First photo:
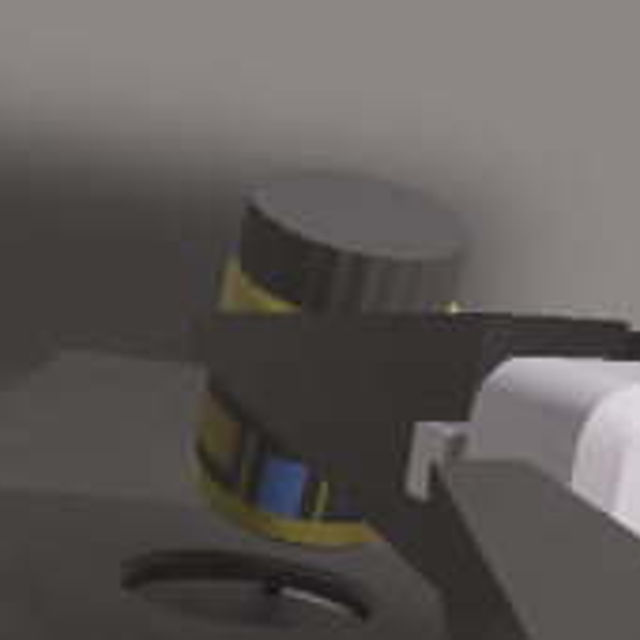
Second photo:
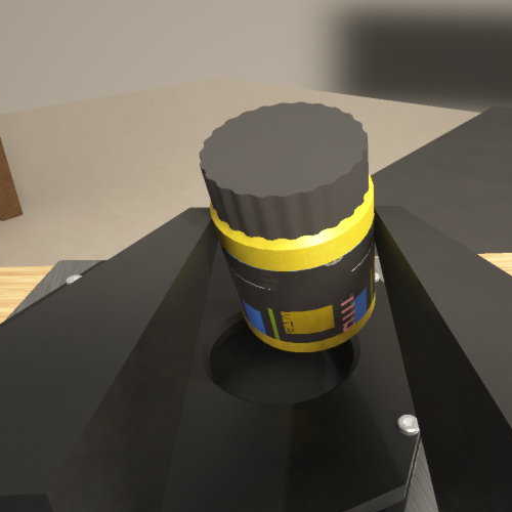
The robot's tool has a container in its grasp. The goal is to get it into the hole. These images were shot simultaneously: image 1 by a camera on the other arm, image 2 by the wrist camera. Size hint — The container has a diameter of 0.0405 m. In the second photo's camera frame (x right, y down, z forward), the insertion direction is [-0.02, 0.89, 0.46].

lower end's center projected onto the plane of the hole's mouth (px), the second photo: (309, 344)
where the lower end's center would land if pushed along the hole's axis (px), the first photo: (284, 583)
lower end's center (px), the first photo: (296, 494)
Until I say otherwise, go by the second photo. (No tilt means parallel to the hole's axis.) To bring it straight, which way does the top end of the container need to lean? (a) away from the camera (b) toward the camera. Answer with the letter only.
a
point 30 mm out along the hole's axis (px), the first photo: (268, 428)
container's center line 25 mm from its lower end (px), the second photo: (299, 241)
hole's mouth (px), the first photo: (248, 586)
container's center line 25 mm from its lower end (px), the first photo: (323, 375)
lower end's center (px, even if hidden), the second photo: (309, 299)
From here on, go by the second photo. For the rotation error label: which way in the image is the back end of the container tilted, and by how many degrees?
Left, 7°
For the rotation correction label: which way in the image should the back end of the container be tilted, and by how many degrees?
Right, 7°
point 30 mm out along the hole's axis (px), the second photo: (279, 265)
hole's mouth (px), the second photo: (282, 346)
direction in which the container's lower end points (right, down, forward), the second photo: [0.08, 0.71, 0.70]
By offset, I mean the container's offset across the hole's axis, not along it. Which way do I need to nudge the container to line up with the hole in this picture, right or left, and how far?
Left, 9 mm
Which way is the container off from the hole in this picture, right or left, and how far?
Right, 9 mm
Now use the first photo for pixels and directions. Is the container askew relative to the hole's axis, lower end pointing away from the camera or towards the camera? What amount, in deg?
17° away
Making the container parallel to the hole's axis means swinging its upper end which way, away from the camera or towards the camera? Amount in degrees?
17° away
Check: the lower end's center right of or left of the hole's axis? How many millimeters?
7 mm right
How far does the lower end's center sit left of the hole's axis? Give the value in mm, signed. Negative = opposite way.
-7
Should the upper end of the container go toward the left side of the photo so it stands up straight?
Yes
